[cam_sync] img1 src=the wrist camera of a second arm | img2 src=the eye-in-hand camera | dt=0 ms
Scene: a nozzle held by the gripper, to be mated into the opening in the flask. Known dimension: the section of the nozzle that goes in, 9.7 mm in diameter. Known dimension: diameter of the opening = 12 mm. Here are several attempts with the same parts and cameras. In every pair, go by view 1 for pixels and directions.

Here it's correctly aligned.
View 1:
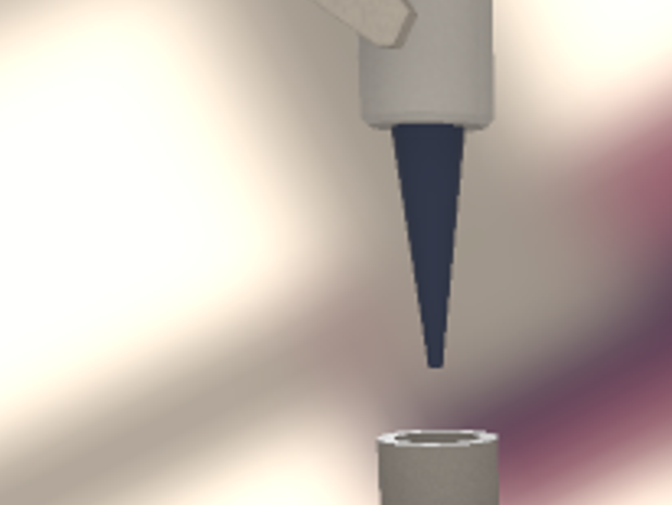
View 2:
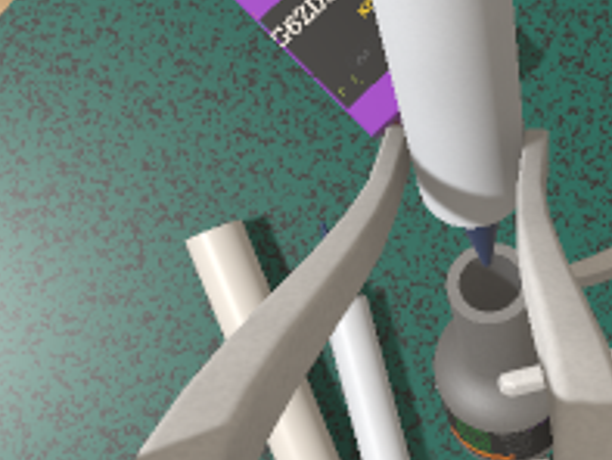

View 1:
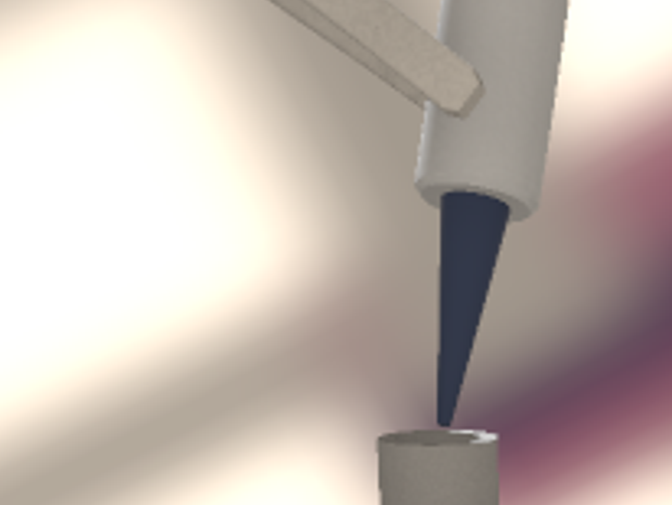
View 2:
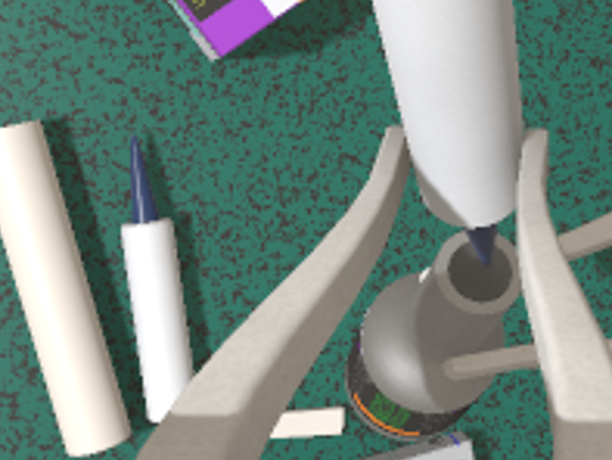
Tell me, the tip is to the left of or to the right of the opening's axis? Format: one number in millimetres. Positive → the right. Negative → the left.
0.9

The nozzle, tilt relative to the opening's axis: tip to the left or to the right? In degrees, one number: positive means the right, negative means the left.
-10

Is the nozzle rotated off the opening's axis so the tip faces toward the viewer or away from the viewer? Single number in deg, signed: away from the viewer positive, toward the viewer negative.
-14

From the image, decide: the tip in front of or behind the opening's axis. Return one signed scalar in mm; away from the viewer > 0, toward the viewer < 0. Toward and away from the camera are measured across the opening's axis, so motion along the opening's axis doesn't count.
-1.2

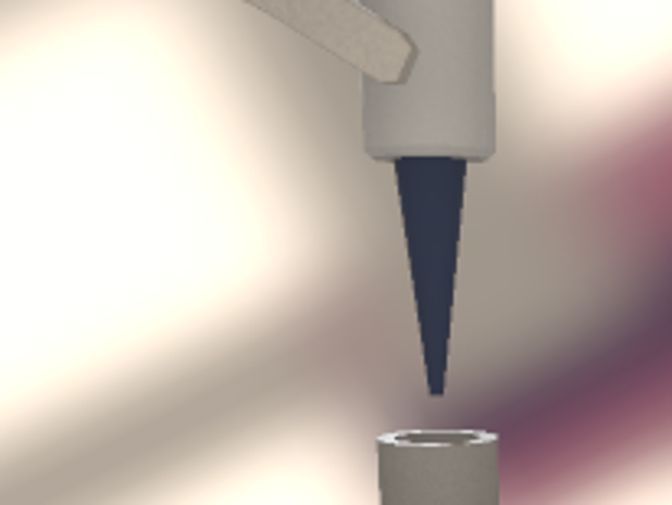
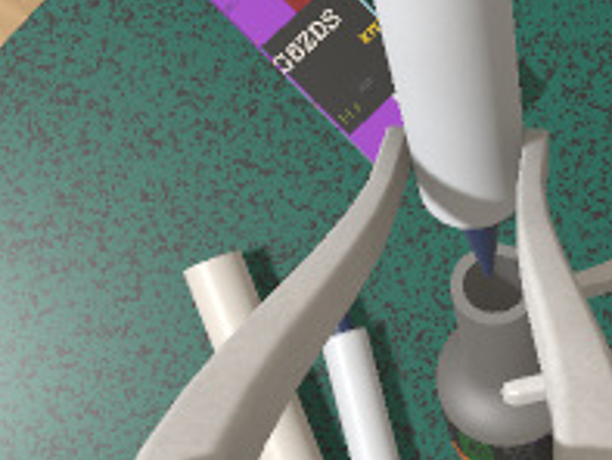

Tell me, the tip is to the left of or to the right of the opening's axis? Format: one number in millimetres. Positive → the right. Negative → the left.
0.0

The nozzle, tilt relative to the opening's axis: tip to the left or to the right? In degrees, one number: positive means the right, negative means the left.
0

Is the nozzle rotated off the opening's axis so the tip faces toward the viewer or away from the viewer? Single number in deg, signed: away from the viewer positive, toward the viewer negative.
-1

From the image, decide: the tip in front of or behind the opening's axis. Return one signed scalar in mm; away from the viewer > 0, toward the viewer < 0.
0.9

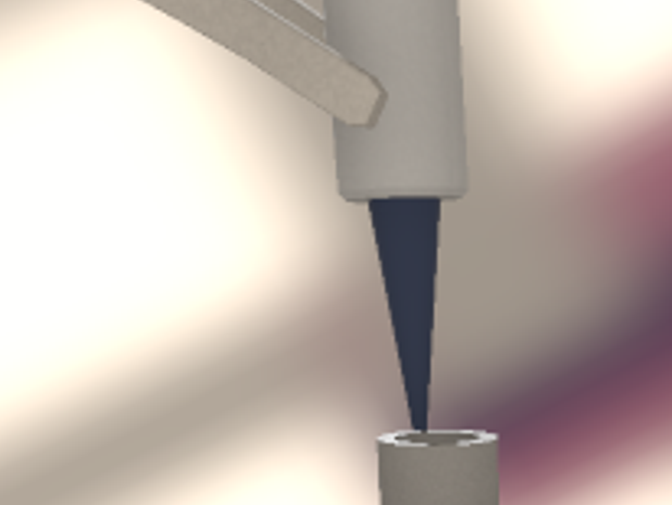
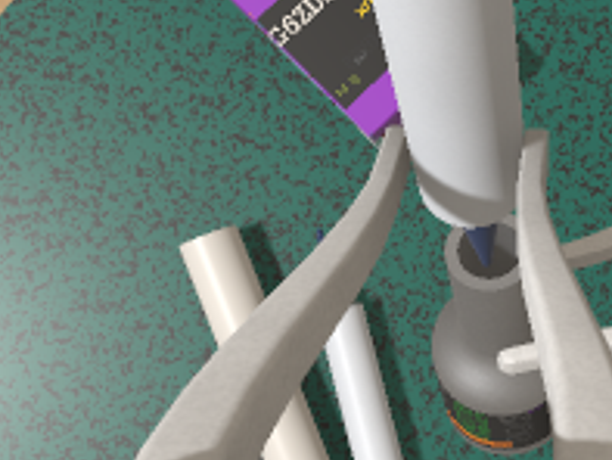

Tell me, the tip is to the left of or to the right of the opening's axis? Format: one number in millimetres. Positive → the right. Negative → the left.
-2.4

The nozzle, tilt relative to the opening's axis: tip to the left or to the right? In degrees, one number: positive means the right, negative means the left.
2

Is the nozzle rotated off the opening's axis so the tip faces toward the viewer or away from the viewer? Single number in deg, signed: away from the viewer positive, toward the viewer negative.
-1

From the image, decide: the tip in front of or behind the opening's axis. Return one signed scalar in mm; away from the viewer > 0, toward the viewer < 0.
1.5
